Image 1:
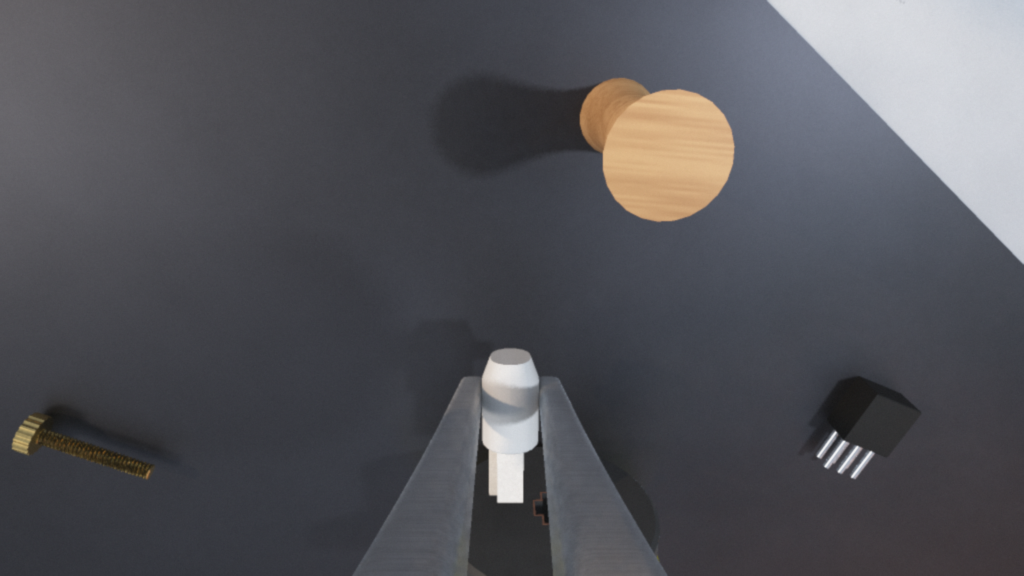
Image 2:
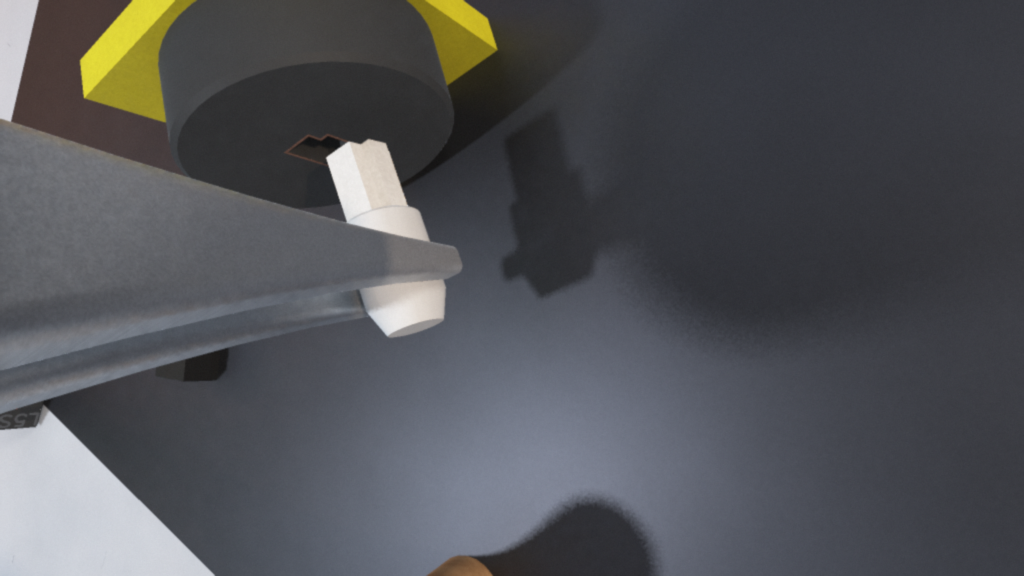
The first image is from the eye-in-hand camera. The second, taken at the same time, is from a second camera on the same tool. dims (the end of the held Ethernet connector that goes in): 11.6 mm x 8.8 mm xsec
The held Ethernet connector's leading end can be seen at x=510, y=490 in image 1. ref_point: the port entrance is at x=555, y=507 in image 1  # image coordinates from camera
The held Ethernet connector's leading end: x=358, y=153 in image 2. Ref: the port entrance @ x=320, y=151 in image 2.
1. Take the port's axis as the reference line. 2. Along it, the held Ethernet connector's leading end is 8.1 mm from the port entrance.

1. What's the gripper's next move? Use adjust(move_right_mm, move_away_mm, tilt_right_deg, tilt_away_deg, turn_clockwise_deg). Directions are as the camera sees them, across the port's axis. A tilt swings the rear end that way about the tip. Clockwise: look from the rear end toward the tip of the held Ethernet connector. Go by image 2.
adjust(-7.5, 10.5, -5, -6, -1)
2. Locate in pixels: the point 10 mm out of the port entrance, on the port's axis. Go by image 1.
x=556, y=477
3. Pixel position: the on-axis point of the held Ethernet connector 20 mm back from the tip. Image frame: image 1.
x=510, y=421
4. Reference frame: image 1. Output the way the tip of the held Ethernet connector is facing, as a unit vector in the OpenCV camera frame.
[0.00, 0.97, 0.25]
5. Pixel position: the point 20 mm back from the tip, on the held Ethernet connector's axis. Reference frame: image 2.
x=388, y=243
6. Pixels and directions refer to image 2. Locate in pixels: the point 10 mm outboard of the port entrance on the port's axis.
x=329, y=191
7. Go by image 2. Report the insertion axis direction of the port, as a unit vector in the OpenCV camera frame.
[-0.27, -0.92, 0.28]
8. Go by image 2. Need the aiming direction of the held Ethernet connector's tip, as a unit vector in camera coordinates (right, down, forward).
[-0.34, -0.93, 0.17]
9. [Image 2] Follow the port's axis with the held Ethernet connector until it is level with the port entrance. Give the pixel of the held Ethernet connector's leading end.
x=350, y=119
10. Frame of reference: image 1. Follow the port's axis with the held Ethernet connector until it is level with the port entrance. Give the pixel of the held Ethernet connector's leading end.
x=510, y=514
